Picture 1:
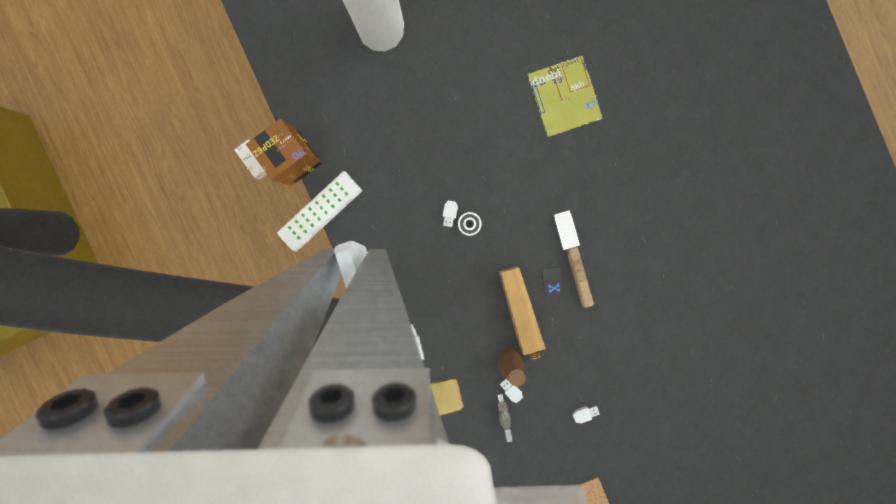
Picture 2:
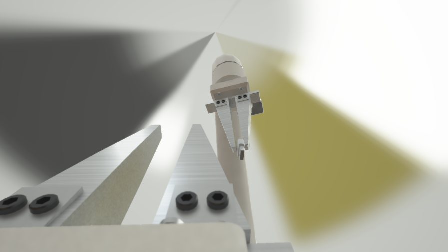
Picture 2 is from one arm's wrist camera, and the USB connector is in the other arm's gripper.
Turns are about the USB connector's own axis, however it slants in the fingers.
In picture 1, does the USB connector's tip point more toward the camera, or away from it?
Away
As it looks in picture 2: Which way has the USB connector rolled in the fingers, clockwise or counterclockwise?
Clockwise
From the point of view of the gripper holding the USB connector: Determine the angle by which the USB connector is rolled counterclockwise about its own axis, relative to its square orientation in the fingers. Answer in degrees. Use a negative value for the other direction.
18.0
